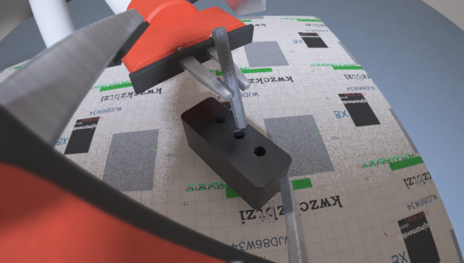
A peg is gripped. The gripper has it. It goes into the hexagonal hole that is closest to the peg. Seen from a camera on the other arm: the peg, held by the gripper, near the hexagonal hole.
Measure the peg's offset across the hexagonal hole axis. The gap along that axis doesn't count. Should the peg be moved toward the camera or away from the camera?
toward the camera
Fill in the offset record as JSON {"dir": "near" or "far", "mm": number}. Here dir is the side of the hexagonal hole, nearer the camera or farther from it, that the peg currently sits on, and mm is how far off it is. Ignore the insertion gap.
{"dir": "far", "mm": 6.2}
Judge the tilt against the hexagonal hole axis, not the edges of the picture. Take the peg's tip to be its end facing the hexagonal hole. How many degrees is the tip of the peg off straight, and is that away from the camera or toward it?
10°, toward the camera
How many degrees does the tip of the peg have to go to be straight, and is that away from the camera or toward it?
10°, away from the camera
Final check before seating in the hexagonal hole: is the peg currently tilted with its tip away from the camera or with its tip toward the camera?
It is tilted with its tip 10° toward the camera.
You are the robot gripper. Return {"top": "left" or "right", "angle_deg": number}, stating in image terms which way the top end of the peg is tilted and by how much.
{"top": "left", "angle_deg": 10}
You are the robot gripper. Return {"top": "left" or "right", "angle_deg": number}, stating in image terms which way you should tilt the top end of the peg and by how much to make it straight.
{"top": "right", "angle_deg": 10}
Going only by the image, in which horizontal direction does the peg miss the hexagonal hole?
Rightward
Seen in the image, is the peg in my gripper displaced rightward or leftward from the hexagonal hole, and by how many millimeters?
Rightward, 2.6 mm
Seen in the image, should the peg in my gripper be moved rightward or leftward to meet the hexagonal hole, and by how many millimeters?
Leftward, 2.6 mm
